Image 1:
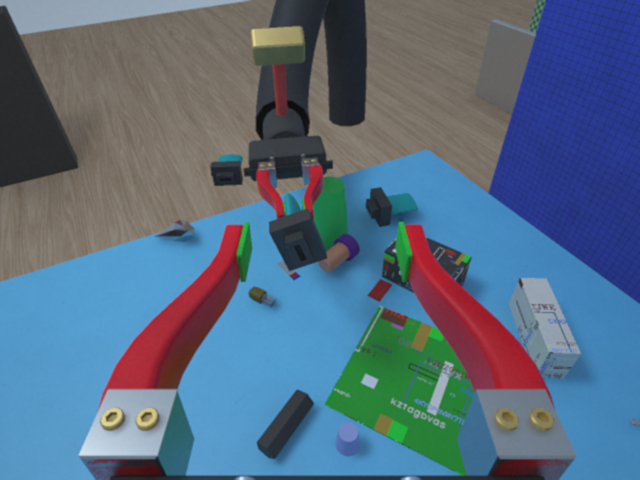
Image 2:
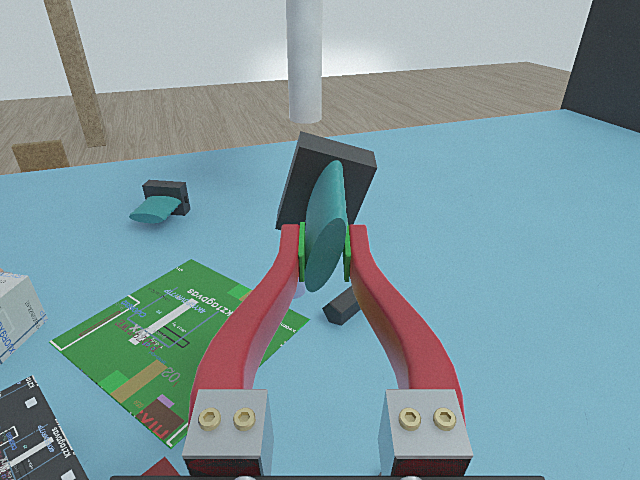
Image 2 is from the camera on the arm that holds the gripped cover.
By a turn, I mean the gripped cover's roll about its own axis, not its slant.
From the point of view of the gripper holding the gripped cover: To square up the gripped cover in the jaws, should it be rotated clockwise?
No
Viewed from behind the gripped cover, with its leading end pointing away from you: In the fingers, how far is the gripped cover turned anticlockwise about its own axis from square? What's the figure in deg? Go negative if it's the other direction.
-17
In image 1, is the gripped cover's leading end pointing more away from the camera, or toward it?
Toward
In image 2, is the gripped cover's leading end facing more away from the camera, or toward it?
Away
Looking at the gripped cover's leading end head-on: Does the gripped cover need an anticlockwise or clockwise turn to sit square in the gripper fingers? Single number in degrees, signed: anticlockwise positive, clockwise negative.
-17
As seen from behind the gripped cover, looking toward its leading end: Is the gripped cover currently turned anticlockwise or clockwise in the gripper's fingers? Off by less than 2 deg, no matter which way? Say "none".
Clockwise
